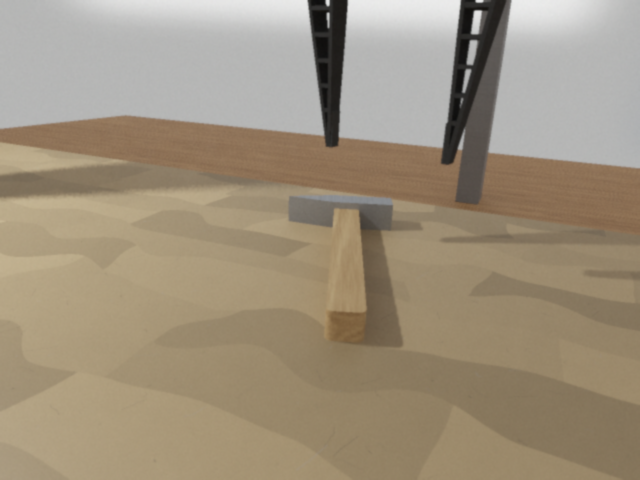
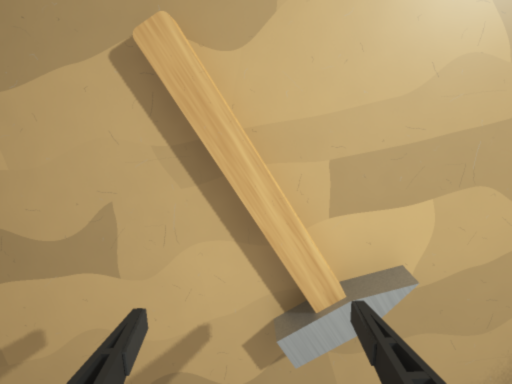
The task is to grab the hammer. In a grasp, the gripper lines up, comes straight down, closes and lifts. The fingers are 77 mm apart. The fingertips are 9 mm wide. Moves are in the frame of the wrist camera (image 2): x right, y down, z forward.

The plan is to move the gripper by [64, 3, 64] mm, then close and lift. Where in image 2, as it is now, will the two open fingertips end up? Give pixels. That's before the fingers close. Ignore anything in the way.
[297, 282] and [433, 278]

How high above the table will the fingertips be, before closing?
9 mm

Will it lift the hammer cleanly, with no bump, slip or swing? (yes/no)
no

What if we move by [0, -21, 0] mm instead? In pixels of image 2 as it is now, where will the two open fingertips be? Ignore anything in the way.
[147, 261] and [350, 255]

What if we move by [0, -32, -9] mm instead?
[140, 236] and [356, 229]

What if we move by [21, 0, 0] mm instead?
[204, 318] and [406, 310]

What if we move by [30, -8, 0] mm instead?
[228, 297] and [430, 290]
